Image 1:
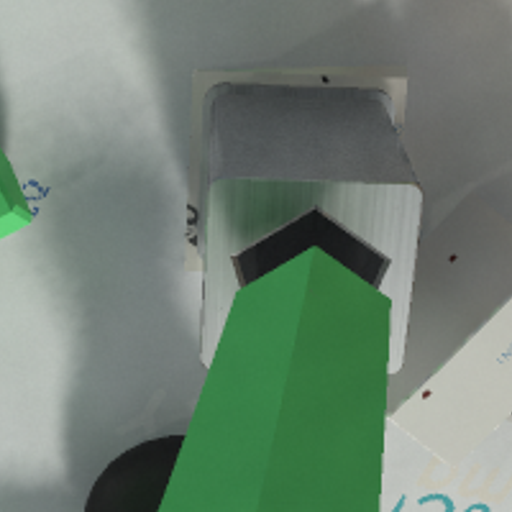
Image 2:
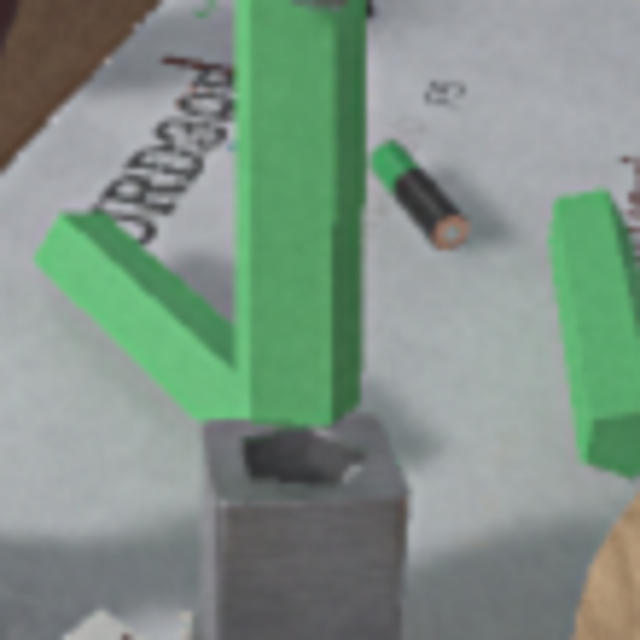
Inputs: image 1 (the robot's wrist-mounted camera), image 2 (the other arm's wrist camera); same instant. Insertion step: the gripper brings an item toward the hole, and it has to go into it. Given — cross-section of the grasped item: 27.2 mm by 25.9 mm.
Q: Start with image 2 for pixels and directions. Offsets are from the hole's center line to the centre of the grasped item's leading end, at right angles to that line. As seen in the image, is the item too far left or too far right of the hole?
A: Too far left
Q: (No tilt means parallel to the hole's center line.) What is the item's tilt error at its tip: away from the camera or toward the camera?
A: The tip is off by 9° toward the camera.
